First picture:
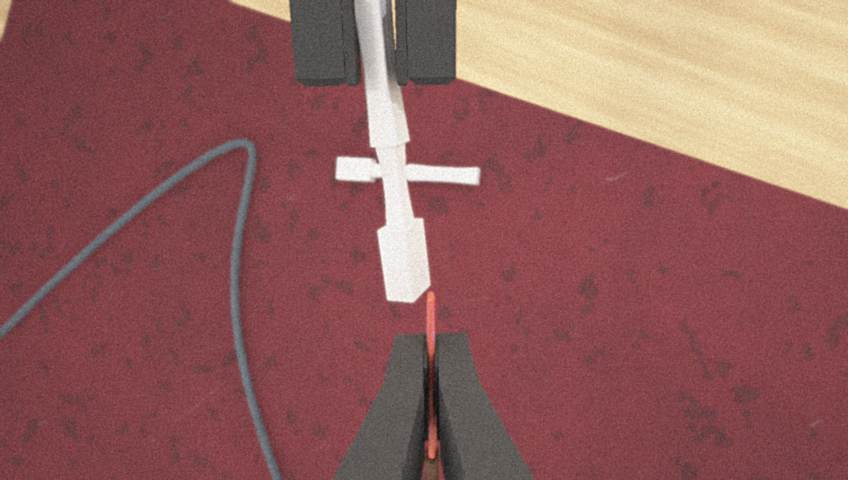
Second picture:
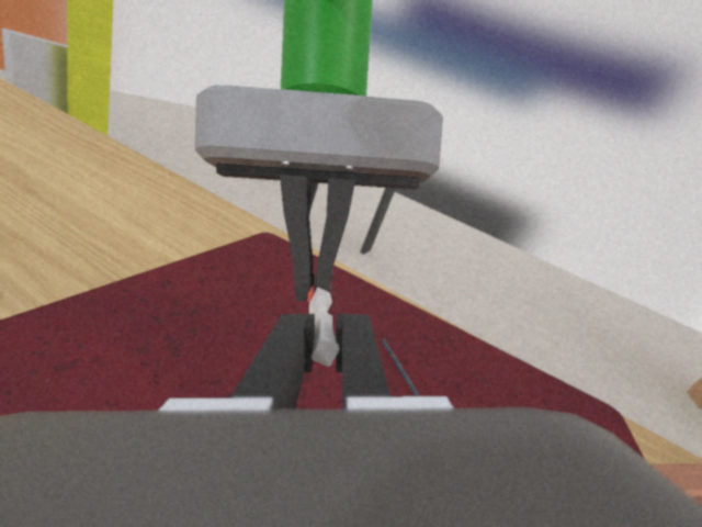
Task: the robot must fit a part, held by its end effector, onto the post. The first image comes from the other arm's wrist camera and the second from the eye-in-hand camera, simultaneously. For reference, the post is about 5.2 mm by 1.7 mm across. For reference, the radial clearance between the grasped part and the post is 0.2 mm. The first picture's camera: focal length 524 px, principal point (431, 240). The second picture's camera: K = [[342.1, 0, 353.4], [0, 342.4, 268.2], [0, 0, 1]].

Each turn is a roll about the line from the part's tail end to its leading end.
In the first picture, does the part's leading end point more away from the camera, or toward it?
away
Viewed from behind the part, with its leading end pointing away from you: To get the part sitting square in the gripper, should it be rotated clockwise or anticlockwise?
anticlockwise
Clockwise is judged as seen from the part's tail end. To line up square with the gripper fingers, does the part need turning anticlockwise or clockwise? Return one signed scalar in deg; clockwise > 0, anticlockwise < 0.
-26
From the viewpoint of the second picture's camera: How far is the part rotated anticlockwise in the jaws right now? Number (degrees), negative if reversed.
-26
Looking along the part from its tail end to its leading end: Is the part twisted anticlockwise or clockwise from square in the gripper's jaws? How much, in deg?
26 deg clockwise
